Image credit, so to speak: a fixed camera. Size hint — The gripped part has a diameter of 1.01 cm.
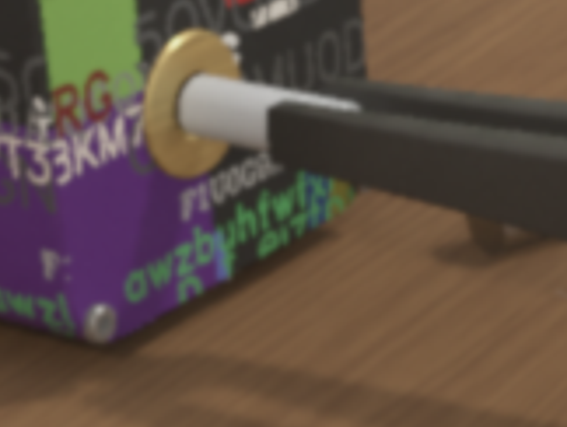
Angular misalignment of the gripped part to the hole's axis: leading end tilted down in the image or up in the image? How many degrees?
Up, 1°

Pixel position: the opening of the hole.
(195, 105)

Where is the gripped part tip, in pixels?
(200, 105)

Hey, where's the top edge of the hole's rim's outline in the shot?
(201, 74)

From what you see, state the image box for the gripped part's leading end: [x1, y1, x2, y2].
[179, 75, 220, 135]

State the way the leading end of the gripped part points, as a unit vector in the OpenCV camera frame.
[-0.78, -0.16, 0.61]

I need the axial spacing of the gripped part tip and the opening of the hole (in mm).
1.5 mm

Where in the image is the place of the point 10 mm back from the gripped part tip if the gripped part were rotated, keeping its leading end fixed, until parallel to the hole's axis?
(247, 114)

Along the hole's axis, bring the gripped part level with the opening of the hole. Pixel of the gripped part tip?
(193, 104)
